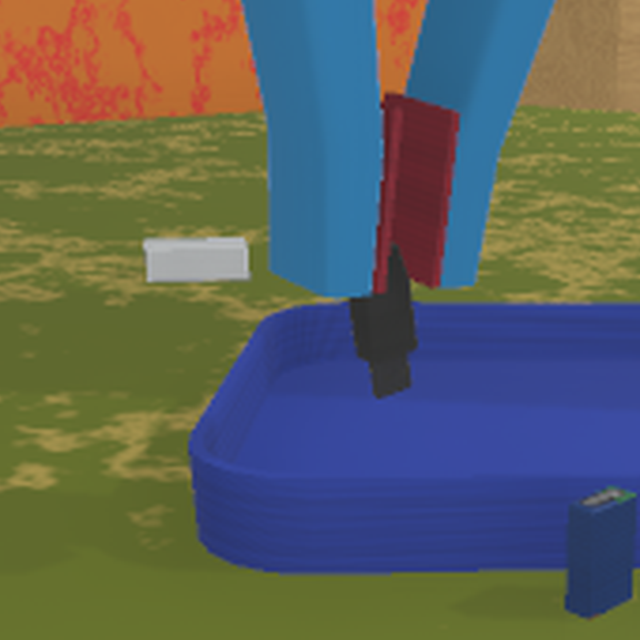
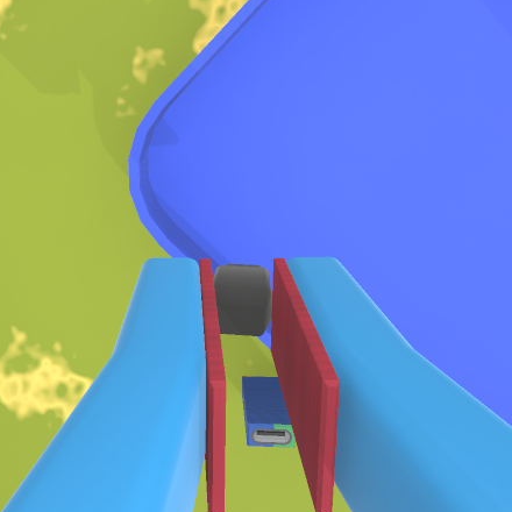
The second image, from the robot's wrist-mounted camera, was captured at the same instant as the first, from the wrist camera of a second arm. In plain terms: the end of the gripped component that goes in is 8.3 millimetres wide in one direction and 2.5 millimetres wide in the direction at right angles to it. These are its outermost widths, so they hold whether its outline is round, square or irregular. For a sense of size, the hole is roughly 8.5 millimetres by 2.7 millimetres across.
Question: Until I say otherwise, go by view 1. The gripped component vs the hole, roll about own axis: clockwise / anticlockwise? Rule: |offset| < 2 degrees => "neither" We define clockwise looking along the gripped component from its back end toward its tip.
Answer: neither
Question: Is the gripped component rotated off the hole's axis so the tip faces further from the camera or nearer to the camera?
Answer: further
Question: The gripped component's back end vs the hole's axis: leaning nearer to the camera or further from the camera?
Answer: nearer
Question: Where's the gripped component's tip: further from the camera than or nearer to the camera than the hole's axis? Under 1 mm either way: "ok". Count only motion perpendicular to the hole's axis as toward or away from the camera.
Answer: further
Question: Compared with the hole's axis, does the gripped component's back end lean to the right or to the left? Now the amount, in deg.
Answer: 5 degrees left
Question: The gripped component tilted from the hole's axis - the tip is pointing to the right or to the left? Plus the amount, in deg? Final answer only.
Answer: 5 degrees right
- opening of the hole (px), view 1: (603, 497)
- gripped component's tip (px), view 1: (393, 391)
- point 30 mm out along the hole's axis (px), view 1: (610, 317)
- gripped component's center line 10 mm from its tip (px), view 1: (385, 337)
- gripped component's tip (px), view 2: (243, 270)
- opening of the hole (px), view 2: (271, 436)
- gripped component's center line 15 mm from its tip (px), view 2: (241, 295)
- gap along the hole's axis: 10 mm
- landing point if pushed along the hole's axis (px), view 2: (240, 254)
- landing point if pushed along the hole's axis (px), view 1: (395, 446)
